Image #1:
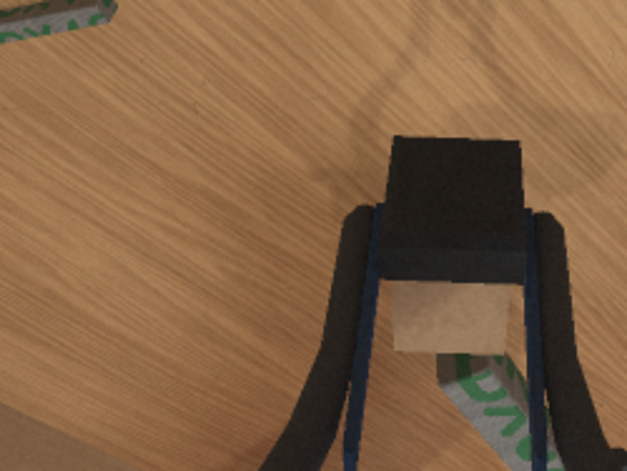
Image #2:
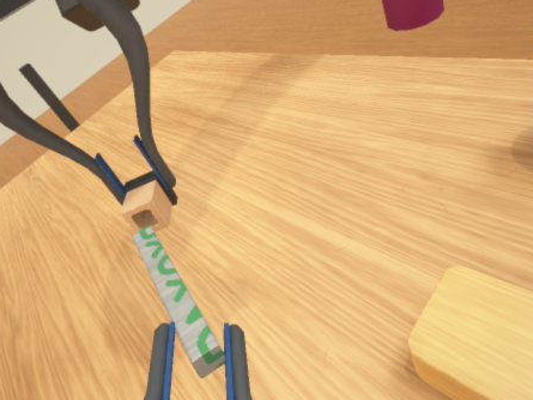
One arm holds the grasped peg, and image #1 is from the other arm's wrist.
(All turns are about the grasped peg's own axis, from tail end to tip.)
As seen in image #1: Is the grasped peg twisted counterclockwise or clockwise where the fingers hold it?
clockwise

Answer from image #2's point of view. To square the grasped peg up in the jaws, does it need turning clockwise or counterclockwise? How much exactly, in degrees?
clockwise, 22°

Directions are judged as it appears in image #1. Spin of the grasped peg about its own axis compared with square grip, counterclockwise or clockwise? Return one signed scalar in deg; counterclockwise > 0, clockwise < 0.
-22
